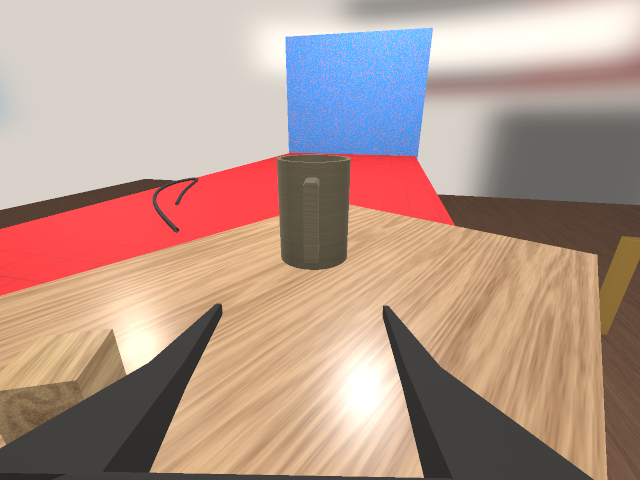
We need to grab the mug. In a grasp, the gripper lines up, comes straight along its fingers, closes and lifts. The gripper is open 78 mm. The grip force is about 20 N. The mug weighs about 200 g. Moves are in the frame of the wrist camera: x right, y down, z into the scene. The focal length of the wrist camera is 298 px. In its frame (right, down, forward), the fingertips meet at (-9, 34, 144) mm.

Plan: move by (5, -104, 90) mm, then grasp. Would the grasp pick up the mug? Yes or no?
No

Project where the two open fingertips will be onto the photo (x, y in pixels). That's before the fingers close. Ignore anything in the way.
(265, 150) and (364, 151)

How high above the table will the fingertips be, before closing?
107 mm
